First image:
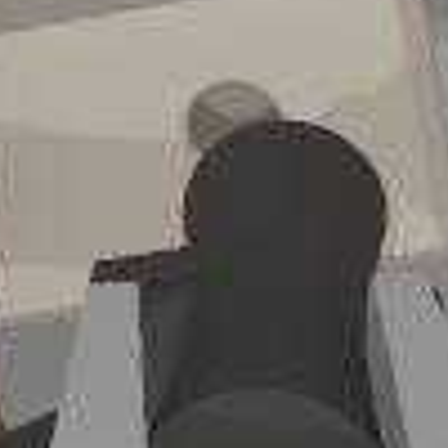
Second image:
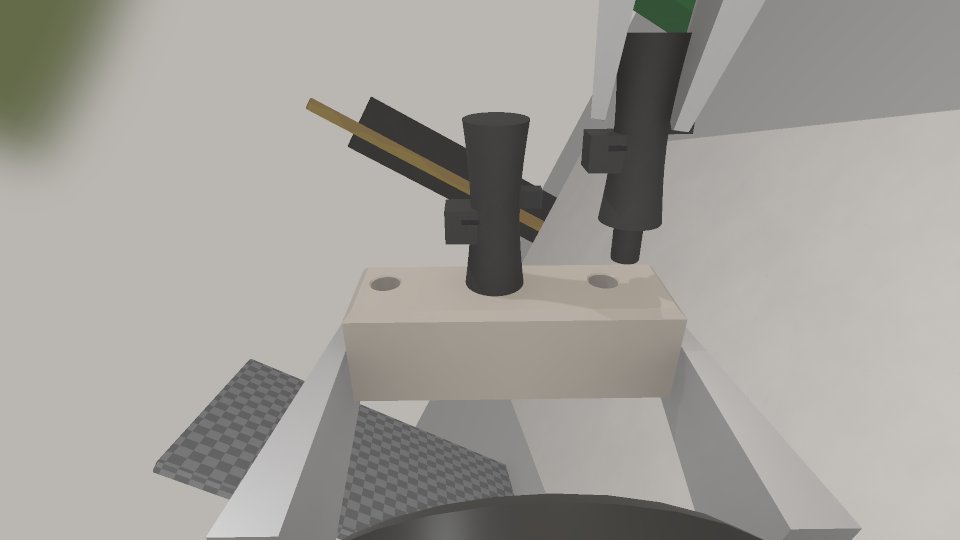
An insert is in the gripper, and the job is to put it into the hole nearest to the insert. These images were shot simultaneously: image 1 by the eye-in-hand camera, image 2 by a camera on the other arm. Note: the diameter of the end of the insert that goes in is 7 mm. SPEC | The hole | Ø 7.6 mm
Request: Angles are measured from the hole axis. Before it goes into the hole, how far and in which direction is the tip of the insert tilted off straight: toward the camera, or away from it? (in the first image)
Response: 3° away from the camera

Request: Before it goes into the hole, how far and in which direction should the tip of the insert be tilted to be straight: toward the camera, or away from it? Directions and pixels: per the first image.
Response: 3° toward the camera

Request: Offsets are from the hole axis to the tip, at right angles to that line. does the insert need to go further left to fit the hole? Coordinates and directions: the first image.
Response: yes
